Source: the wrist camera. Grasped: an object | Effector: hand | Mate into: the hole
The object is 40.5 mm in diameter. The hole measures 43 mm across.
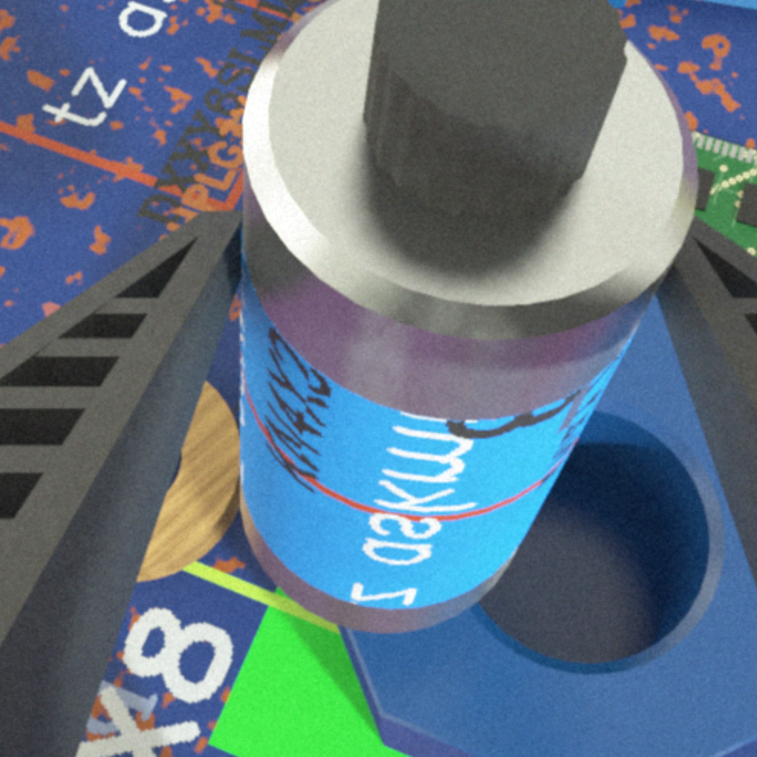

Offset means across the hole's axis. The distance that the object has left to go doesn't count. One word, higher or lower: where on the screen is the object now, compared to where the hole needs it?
lower

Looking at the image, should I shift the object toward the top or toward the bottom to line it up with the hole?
Shift it toward the top of the image.

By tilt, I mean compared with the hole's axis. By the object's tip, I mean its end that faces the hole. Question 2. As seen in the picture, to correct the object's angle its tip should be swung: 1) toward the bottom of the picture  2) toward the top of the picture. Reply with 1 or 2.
2

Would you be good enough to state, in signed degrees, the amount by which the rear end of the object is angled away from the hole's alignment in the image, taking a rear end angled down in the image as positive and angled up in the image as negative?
-6°

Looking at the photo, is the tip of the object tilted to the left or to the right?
To the left.

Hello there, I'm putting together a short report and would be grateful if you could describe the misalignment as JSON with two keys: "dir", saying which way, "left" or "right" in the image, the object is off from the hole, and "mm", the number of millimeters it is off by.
{"dir": "left", "mm": 33}
